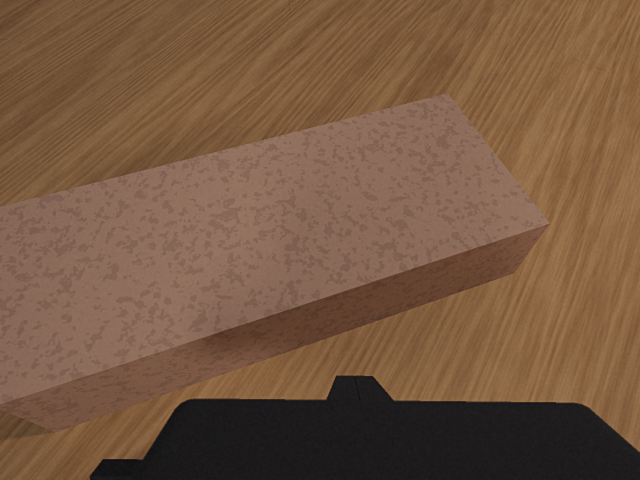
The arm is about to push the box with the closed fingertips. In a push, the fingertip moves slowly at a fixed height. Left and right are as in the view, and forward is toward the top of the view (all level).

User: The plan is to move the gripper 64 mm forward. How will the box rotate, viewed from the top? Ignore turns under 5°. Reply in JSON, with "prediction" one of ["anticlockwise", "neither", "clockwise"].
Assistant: {"prediction": "anticlockwise"}

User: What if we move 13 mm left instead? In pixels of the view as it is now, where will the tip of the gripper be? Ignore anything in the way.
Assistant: [311, 384]
